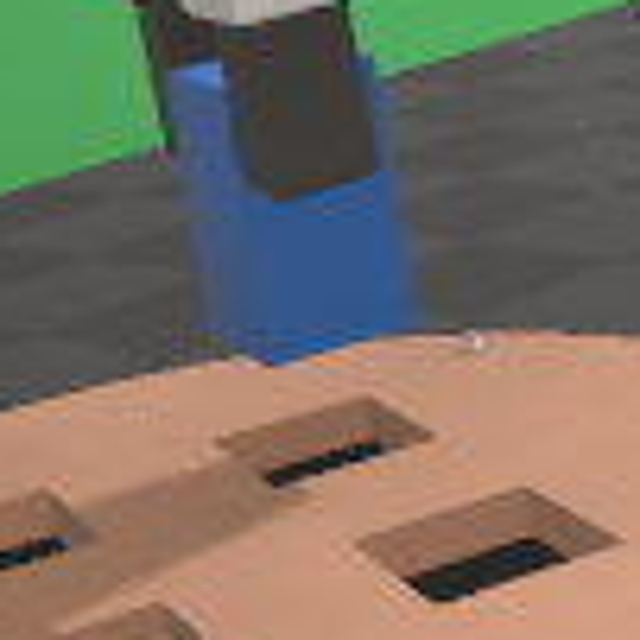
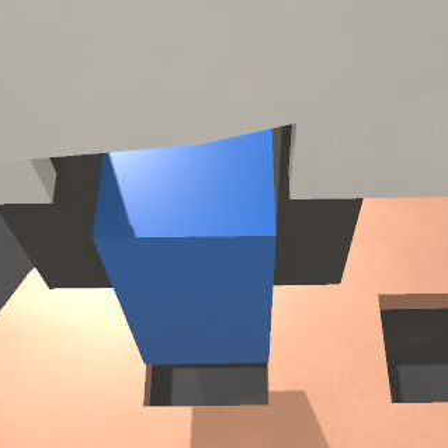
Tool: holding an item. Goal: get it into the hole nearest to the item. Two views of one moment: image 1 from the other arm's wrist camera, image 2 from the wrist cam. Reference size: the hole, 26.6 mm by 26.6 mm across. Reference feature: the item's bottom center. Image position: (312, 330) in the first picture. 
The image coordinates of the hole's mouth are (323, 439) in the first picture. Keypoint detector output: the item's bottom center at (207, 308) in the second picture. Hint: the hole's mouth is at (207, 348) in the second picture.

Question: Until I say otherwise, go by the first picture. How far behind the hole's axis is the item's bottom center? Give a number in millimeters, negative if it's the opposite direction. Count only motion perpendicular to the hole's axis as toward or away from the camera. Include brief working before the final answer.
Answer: The first picture: bottom at (312, 330), hole at (323, 439)
The second picture: bottom at (207, 308), hole at (207, 348)
Let g be the gap along the axis, d the offset away from the first picture's camera, and s the offset to the right in the first picture
s ≈ 0.9 mm
In the first picture it looks 15.9 mm out along the axis: 0.94 g + 0.33 d = 15.9
In the second picture it looks 1.3 mm across the axis (right is positive): -0.87 d + 0.5 s = 1.3
Solving: g = 17.3 mm, d = -1.0 mm
So: -1.0

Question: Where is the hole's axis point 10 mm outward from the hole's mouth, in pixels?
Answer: (313, 375)

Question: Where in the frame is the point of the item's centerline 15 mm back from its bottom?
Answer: (296, 233)

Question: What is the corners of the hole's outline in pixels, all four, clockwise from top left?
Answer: (209, 440), (366, 395), (441, 437), (274, 488)

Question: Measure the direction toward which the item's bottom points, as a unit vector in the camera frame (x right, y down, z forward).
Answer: [0.15, 0.97, 0.18]

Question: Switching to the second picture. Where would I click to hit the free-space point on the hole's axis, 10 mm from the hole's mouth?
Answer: (204, 328)

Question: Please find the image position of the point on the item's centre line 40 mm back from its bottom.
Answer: (188, 169)

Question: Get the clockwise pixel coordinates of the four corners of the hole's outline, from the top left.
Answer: (151, 297), (266, 296), (269, 405), (143, 406)

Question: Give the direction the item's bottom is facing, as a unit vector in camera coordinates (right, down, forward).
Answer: [0.01, 0.45, 0.89]

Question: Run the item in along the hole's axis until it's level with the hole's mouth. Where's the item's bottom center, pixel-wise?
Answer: (213, 346)

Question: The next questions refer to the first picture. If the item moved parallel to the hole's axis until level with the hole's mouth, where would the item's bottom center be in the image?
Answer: (329, 440)
